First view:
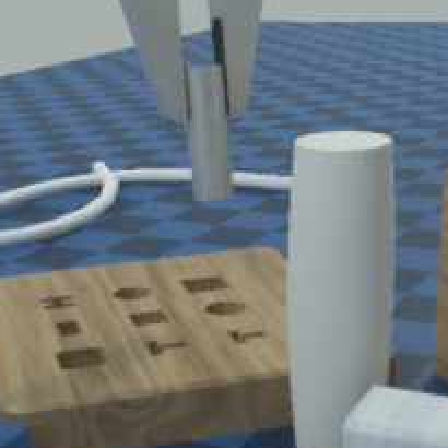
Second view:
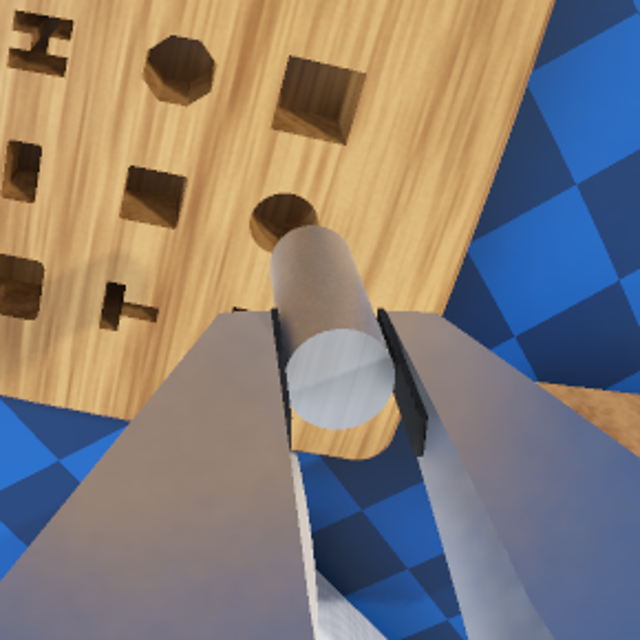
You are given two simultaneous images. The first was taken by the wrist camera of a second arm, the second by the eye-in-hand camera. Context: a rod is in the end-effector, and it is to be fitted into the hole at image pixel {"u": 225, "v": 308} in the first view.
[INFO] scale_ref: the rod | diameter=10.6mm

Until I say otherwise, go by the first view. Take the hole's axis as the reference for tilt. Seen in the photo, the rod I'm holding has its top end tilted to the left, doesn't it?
Yes

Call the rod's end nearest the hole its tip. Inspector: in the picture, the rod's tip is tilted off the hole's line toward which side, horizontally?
Right

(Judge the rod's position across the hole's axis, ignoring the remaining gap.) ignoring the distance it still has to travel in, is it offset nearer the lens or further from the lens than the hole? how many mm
further from the lens, 7.9 mm

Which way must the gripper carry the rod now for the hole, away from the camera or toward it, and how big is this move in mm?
Toward the camera, 7.9 mm.

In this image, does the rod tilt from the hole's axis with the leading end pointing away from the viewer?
No

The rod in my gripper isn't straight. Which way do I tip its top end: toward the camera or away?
Toward the camera.

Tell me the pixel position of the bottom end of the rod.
[214, 197]

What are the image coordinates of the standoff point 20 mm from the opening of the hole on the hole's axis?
[223, 235]

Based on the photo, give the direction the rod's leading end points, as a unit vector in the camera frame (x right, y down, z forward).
[0.11, 0.96, 0.27]

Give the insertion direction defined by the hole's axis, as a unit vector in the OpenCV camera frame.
[0.04, 0.91, 0.41]

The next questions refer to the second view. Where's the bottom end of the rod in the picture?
[311, 265]

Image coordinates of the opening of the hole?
[284, 224]

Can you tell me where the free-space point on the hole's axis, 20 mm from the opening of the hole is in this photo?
[290, 288]

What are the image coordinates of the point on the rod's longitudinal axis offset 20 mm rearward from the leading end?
[326, 327]

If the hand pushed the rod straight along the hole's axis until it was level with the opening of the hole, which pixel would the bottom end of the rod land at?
[298, 178]

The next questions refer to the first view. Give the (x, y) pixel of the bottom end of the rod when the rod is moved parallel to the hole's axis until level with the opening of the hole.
[217, 298]

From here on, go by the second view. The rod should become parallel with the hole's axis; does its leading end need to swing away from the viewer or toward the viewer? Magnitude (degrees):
9.2 deg toward

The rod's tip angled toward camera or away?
away
